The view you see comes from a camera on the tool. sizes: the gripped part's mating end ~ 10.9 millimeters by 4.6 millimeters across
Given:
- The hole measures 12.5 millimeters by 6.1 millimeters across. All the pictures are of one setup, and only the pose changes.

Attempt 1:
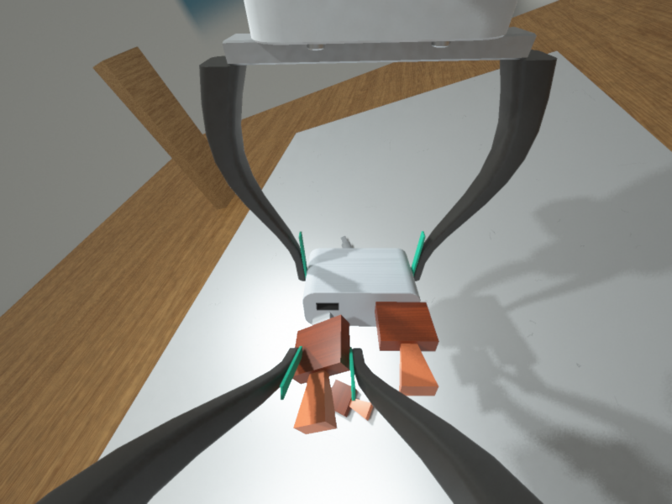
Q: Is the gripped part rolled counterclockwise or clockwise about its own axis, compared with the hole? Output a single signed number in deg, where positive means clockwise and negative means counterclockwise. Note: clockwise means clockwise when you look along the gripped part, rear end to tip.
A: -31
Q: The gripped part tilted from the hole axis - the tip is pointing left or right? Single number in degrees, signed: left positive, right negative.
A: 0
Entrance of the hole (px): (327,306)
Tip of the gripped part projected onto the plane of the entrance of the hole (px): (324,306)

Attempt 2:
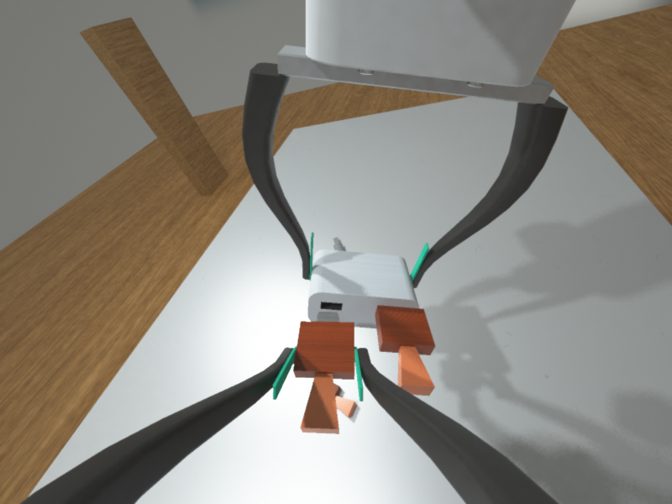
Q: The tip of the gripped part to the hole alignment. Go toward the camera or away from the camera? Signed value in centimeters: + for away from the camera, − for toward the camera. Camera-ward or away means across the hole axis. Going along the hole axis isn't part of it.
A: 0.72
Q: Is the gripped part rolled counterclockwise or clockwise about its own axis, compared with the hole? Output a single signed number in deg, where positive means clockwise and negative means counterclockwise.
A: -6
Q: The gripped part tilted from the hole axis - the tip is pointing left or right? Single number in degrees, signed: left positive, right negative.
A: -1
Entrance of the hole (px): (331,306)
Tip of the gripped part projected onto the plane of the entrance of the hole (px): (329,297)
